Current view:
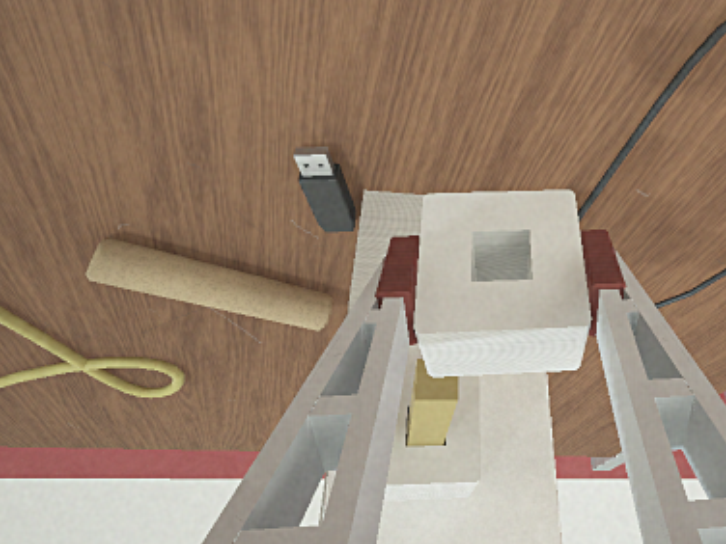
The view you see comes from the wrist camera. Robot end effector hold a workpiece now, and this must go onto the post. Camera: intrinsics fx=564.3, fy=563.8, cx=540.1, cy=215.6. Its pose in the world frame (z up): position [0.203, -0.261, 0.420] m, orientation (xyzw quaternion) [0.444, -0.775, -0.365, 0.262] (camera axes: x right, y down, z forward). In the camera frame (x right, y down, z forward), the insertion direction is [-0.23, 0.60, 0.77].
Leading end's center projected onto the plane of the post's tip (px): [485, 352]
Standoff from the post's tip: 25.1 mm

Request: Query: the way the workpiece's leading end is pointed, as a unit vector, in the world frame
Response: [-0.86, 0.50, 0.00]
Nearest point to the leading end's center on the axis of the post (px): [447, 334]
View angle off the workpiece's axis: 27.8°
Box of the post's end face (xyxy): [414, 359, 458, 400]
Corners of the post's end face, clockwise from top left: [416, 359], [458, 359], [458, 400], [414, 400]
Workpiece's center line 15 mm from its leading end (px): [501, 270]
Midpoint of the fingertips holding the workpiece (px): [501, 256]
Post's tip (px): [437, 379]

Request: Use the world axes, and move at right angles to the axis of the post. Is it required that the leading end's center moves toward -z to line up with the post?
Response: No

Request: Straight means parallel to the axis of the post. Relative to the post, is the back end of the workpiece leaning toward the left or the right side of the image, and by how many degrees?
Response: Toward the left side, 10.5 degrees

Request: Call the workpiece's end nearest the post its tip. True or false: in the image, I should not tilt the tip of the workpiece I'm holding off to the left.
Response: False
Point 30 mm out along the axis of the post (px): [450, 323]

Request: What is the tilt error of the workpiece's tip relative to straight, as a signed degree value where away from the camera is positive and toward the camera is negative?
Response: +3.2°

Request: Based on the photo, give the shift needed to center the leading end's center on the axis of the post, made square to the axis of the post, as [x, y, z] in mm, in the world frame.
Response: [7.9, 9.1, 7.3]

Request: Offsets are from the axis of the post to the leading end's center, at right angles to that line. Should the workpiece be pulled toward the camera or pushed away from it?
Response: pulled
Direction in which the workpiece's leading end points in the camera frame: [-0.04, 0.60, 0.80]
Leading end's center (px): [502, 305]
